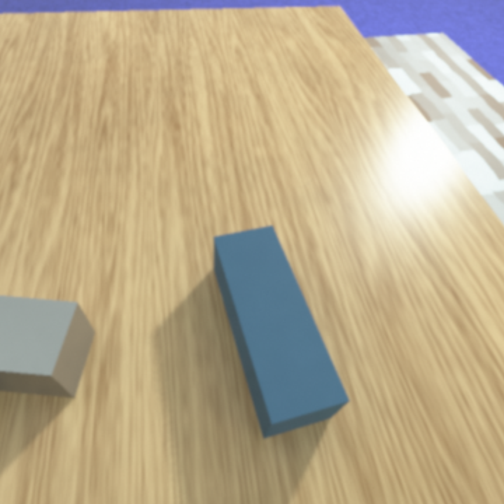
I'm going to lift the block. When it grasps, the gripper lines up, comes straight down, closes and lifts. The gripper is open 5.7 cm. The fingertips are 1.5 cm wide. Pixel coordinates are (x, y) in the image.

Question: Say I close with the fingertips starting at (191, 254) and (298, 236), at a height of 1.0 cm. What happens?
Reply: It's held firmly, and lifts cleanly.
